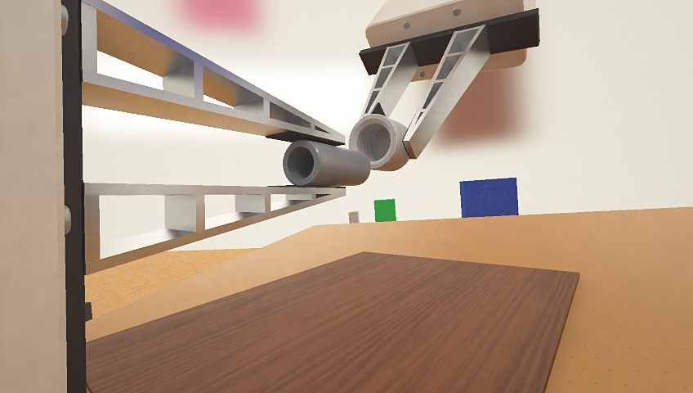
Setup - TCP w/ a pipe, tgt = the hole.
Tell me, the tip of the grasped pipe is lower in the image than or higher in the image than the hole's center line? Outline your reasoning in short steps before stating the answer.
Tip at [354, 168], hole at [371, 141]
Gap along the axis ≈ 1.1 mm
Pushed straight in, it lands at [355, 168]
Its miss has a component of 28.9 px down in the image
Scale that way ≈ 1.92 px/mm
Offset = 28.9 / 1.92 = 15.1 mm
So: Lower

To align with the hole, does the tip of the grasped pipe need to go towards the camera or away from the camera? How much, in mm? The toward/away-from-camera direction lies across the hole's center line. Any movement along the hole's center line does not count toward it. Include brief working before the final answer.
Tip at [354, 168], hole at [371, 141]
Gap along the axis ≈ 1.1 mm
Pushed straight in, it lands at [355, 168]
Its miss has a component of 10.3 px away from the camera
Scale that way ≈ 1.63 px/mm
Offset = 10.3 / 1.63 = 6.3 mm
So: Towards, 6.3 mm

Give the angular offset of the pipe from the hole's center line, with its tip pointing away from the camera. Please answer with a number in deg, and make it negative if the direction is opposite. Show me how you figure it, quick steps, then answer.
Tip at [354, 168]
30 mm back along its center line: [325, 165]
If it were straight, that would be at [319, 164]
The difference has a component of 5.3 px towards the camera
At about 1.76 px/mm, that's 5.3 / 1.76 = 3.0 mm
Its back end leans asin(3.0 / 30) = 6° that way, so its tip points away from the camera
So: 6
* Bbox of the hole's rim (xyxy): [354, 122, 388, 161]
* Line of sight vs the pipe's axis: 26 degrees
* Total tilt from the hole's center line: 6 degrees
